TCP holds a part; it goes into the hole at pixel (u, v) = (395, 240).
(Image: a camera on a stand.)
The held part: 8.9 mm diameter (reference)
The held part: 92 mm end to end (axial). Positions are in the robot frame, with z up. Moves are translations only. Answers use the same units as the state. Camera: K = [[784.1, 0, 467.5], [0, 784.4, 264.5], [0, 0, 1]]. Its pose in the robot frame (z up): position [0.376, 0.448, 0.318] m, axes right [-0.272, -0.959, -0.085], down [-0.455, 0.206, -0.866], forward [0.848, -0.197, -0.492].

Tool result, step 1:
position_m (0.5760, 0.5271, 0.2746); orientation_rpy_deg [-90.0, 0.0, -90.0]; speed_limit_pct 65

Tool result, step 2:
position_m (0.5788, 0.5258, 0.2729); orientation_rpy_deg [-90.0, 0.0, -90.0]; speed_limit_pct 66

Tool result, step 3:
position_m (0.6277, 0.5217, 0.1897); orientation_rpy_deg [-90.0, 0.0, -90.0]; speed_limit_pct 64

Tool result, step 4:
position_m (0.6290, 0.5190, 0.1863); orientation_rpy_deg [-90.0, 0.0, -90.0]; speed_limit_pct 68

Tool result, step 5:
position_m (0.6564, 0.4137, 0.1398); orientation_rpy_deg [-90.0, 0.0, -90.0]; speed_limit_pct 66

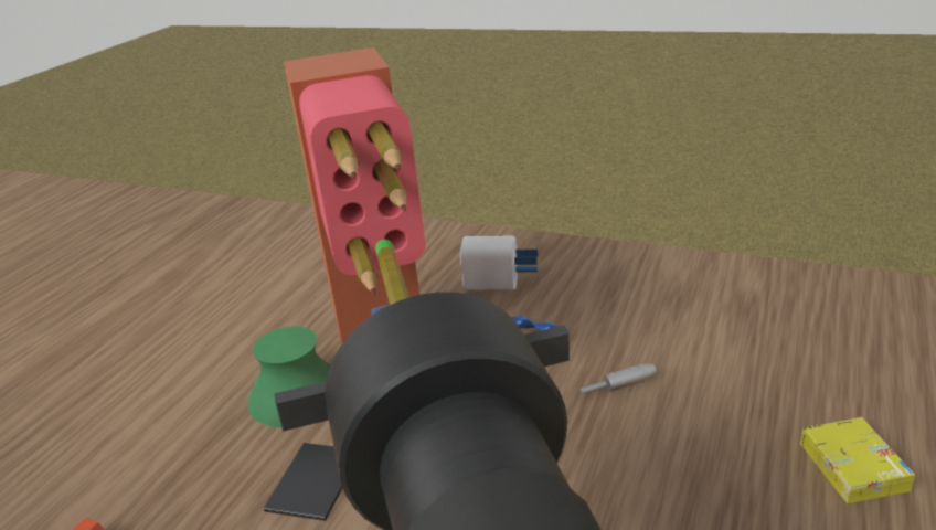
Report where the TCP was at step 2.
(0.5788, 0.5258, 0.2729)
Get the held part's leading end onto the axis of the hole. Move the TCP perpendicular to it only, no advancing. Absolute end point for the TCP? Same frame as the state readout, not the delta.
(0.6564, 0.4062, 0.1364)
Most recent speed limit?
66%
